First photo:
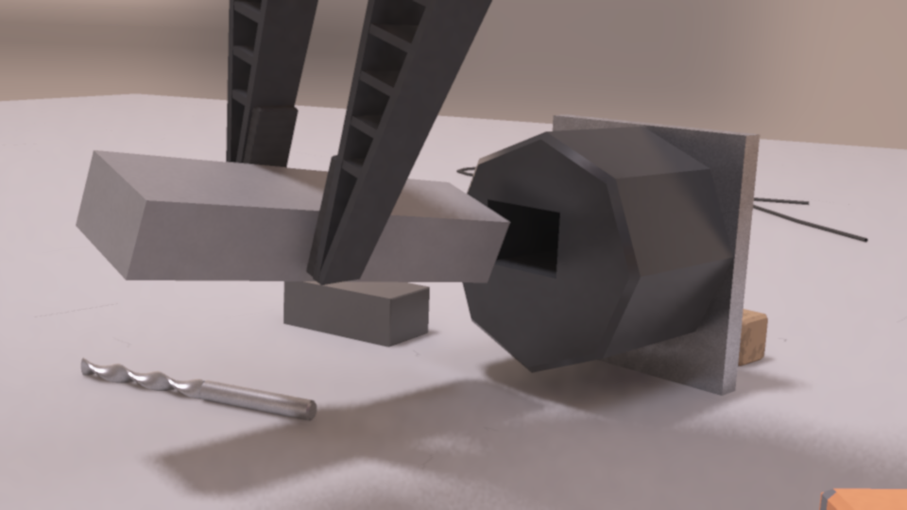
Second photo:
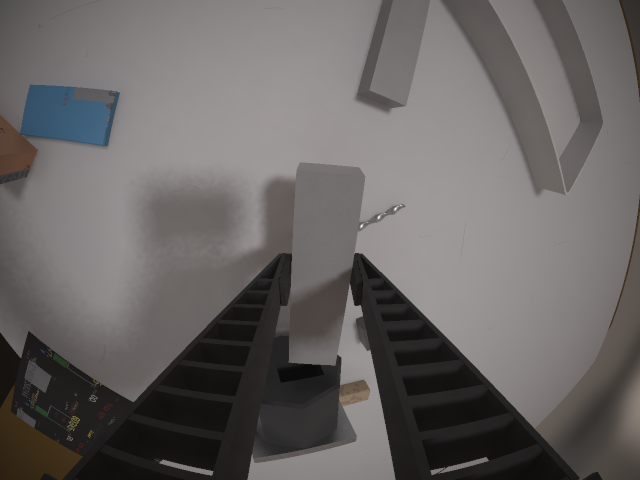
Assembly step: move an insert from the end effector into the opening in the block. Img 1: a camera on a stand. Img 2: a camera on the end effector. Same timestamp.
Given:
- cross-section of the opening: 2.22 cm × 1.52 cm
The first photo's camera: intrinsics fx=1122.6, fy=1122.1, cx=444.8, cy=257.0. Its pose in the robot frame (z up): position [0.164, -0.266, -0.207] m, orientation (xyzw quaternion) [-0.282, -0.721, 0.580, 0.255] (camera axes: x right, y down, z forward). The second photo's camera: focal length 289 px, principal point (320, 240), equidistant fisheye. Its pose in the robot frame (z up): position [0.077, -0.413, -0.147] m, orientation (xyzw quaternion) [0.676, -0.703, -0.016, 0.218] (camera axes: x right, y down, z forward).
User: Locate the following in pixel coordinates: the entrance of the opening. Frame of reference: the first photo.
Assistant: (521, 238)
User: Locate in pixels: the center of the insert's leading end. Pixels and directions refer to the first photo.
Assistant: (467, 231)
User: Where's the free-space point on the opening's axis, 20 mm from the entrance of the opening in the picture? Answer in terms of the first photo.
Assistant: (461, 247)
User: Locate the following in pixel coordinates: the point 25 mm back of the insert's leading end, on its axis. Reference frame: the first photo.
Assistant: (384, 227)
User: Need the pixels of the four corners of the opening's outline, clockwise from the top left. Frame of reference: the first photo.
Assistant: (487, 199), (560, 212), (556, 278), (484, 262)
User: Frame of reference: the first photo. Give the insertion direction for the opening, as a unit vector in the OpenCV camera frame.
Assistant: [0.70, -0.11, 0.70]
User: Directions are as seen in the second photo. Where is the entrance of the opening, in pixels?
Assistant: (299, 368)
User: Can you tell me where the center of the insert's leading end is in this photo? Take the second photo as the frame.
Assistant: (312, 352)
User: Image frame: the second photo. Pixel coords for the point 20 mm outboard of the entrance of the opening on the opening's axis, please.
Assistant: (297, 339)
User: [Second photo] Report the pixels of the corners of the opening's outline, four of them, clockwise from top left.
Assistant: (275, 362), (316, 355), (324, 374), (280, 382)
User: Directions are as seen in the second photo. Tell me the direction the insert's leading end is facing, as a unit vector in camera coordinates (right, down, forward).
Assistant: [-0.08, 0.90, 0.43]
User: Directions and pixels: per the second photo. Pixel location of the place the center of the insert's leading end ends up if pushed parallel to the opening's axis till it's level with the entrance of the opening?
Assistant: (312, 368)
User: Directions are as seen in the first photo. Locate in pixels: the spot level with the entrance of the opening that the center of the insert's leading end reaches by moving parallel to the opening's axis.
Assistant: (500, 227)
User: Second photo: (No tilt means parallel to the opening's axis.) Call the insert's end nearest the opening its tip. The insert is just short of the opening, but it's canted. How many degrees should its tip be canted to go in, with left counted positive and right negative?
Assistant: -4°
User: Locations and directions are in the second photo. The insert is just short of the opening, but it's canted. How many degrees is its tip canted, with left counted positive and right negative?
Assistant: +4°
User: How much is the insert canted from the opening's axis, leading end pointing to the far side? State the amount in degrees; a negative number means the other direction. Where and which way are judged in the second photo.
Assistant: 6
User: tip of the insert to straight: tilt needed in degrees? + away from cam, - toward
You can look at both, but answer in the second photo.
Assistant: -6°
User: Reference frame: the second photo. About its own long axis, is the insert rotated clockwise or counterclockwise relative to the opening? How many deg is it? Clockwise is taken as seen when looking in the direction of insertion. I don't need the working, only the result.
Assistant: 17° clockwise
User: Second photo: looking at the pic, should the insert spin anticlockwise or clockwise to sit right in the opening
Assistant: anticlockwise
